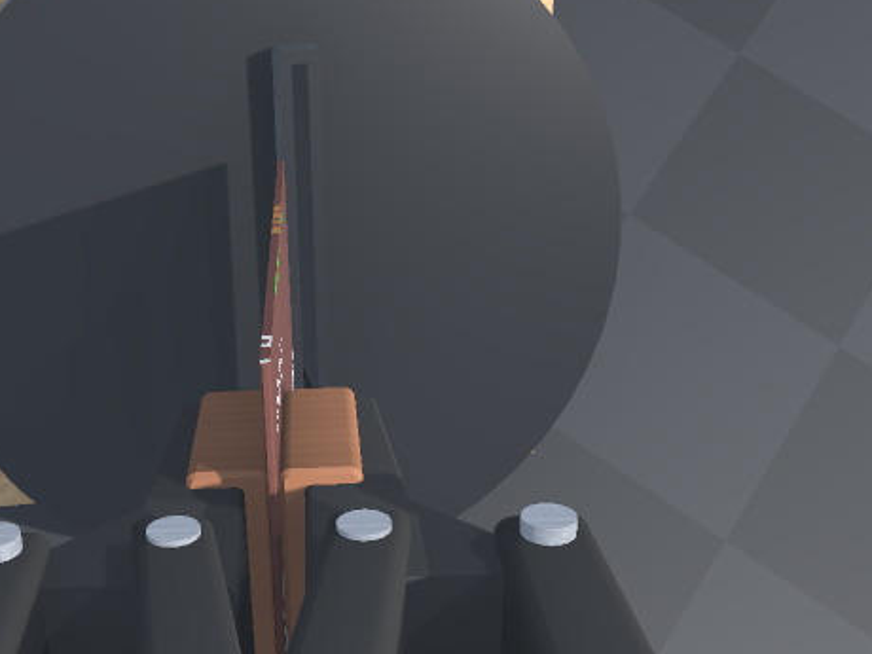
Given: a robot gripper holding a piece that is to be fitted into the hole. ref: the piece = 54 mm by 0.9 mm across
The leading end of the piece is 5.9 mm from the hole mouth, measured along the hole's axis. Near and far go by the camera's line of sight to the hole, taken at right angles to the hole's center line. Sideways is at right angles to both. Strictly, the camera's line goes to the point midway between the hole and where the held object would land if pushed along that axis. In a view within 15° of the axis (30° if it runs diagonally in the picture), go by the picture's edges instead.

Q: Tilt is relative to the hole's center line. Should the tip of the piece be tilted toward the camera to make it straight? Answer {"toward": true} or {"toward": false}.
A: {"toward": true}
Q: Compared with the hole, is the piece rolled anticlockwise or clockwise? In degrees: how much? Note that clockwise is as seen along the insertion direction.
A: 0°
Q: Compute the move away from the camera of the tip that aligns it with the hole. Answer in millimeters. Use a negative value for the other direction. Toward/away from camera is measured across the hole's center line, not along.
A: -9.6
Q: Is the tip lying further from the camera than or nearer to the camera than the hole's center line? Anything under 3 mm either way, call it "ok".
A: further
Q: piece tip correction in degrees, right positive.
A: -8
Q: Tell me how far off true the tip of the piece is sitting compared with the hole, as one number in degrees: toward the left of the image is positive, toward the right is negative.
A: -8°
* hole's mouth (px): (306, 244)
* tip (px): (288, 331)
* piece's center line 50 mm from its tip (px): (284, 467)
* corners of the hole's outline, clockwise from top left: (291, 64), (307, 63), (319, 404), (304, 405)
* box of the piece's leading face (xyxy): [278, 169, 298, 477]
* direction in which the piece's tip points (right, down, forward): [0.02, -0.40, 0.92]
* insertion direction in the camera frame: [-0.13, -0.40, 0.91]
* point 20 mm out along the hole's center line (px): (327, 281)
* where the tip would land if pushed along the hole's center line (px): (283, 319)
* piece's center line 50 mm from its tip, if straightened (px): (348, 469)
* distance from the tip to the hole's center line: 12.9 mm
